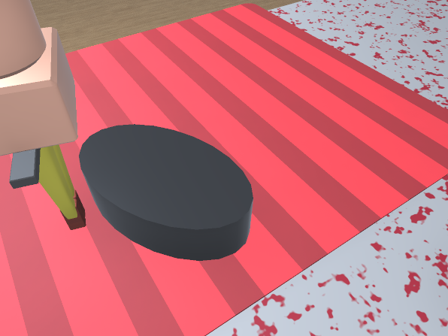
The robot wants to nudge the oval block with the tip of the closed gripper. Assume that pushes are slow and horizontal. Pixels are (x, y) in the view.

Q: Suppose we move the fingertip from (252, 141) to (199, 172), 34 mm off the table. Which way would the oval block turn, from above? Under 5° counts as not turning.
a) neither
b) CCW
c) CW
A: c
